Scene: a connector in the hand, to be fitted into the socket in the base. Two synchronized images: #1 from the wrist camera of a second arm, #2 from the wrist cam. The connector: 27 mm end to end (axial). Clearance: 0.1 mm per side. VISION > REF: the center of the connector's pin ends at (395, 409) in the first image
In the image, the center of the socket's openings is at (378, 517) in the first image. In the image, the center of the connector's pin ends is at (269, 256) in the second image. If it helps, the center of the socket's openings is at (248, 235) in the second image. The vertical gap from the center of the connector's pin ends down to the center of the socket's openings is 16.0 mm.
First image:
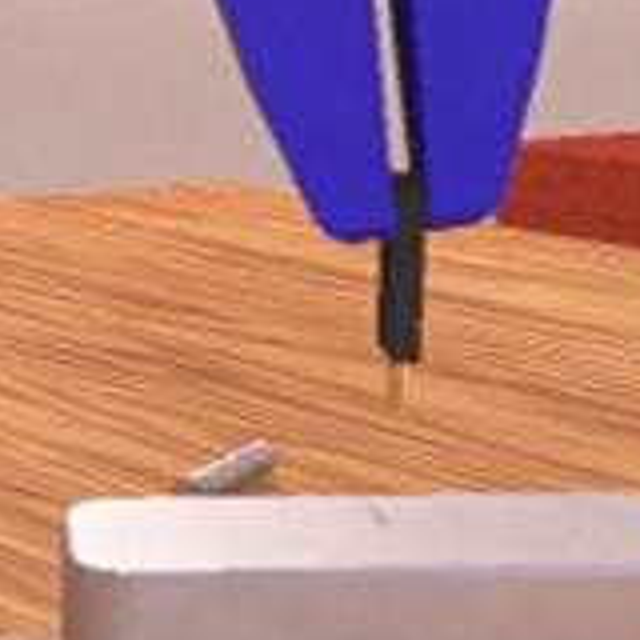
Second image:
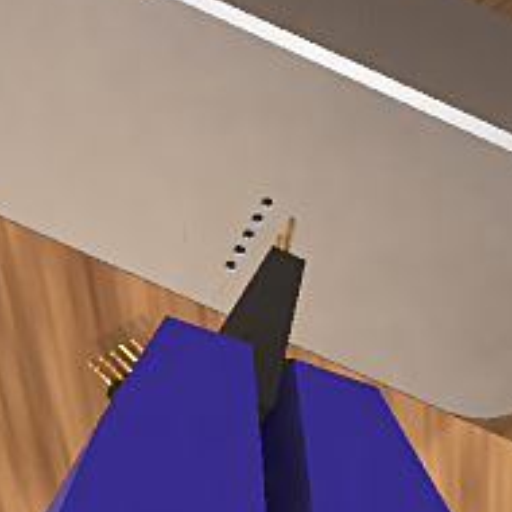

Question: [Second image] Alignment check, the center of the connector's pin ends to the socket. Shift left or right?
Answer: left

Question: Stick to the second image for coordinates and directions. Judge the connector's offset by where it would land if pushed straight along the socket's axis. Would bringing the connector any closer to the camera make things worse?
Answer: Yes

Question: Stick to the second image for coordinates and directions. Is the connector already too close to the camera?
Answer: Yes

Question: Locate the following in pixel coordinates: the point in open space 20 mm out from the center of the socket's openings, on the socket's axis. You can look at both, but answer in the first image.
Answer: (384, 359)

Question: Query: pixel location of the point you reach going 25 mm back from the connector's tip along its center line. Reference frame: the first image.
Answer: (404, 196)

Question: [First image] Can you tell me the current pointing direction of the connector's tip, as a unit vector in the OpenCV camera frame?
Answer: [0.01, 0.94, 0.33]

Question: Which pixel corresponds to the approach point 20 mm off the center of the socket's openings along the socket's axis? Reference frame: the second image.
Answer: (218, 351)

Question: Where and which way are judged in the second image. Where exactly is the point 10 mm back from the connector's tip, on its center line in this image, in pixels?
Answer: (254, 319)

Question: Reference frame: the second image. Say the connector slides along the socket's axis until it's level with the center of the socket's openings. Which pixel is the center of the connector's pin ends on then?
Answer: (291, 165)

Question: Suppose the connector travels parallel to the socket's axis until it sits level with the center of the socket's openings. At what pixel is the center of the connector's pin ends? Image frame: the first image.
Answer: (390, 539)
